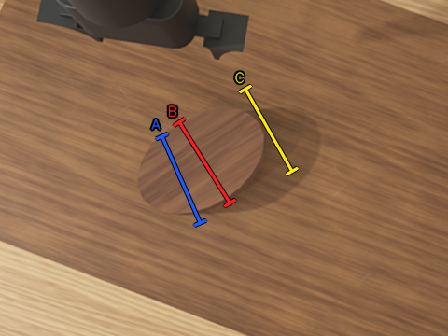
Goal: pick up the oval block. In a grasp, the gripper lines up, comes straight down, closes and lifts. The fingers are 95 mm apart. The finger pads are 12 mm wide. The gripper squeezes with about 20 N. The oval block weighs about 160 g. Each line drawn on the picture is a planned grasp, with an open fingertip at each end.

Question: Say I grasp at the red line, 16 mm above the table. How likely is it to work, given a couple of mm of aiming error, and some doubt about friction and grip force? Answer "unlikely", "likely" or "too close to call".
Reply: likely
